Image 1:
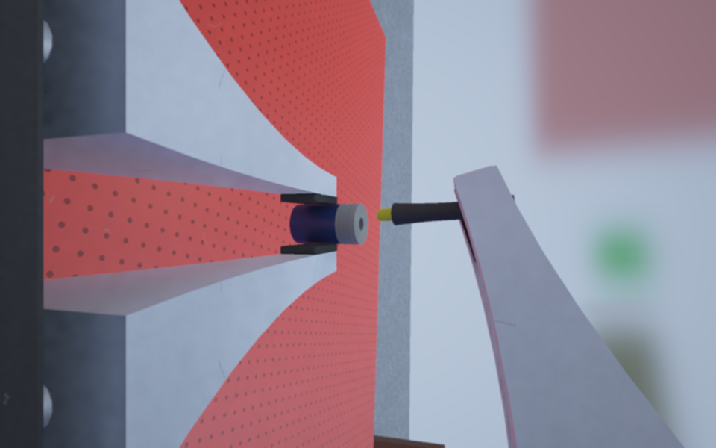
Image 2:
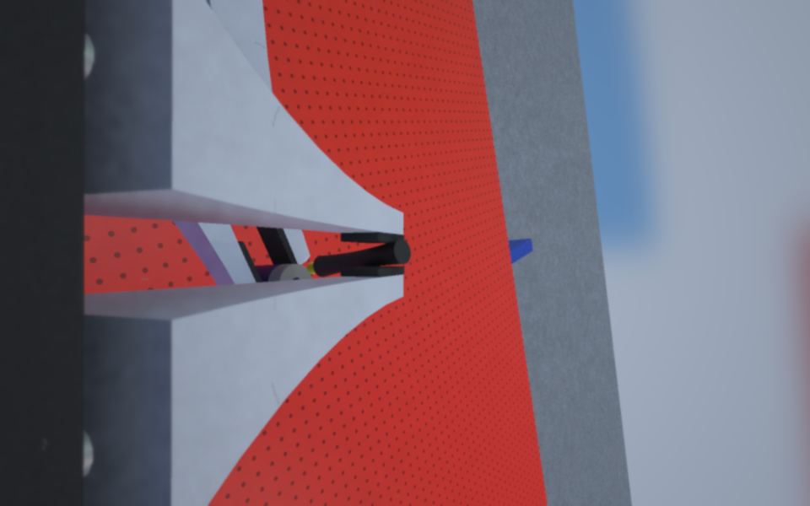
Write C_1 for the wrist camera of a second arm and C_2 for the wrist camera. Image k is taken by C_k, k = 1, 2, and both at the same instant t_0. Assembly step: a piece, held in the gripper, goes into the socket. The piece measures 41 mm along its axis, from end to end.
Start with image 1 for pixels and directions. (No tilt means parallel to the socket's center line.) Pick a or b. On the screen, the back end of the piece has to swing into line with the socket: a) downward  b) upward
a
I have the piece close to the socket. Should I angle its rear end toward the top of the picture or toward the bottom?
Bottom
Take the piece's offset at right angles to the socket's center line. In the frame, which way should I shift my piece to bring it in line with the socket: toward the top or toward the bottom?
bottom
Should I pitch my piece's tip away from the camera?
No.
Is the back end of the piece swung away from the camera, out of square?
No
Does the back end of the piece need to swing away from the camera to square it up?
Yes
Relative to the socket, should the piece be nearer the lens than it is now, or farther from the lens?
Farther
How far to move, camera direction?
4 mm away from the camera.
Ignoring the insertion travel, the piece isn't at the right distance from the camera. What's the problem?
It's too close to the camera.
